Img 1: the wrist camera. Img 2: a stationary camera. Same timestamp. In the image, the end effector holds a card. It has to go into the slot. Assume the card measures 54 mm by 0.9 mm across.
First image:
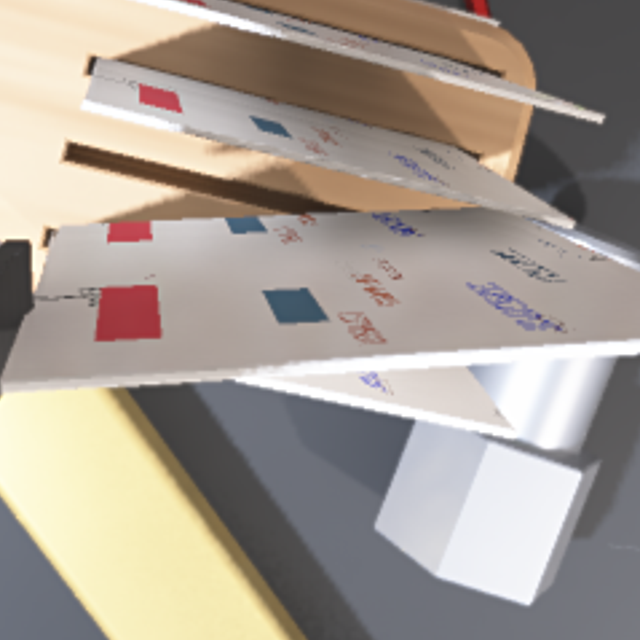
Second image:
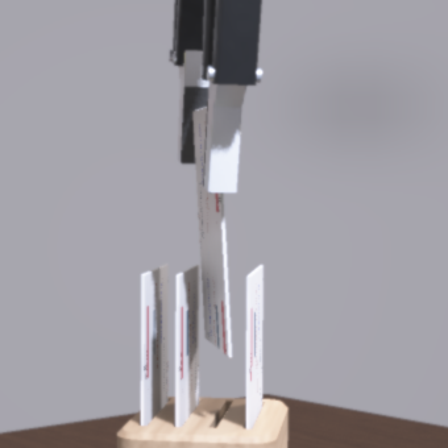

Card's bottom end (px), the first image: [285, 218]
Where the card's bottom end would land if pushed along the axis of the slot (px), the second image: [217, 412]
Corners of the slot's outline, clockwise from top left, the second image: [225, 399], [233, 400], [215, 427], [207, 427]
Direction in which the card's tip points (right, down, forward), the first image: [-0.21, -0.06, 0.98]

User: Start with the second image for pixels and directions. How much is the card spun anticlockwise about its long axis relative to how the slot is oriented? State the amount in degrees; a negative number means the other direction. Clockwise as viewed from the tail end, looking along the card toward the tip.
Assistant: 16
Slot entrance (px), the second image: [221, 413]
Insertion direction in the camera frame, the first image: [-0.21, -0.11, 0.97]
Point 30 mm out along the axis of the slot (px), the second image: [221, 330]
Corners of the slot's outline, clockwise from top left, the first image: [68, 141], [459, 235], [454, 253], [63, 161]
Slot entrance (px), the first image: [267, 199]
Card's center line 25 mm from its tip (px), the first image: [307, 245]
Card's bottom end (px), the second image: [217, 347]

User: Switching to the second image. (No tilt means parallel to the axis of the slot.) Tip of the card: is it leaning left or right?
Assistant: Right.

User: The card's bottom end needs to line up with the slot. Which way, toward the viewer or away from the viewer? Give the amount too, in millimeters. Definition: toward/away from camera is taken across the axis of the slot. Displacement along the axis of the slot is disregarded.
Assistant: 0 mm
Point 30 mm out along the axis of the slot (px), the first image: [288, 239]
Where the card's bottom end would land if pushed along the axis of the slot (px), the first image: [268, 189]

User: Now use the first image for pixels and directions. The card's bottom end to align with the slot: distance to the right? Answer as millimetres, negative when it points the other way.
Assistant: 0
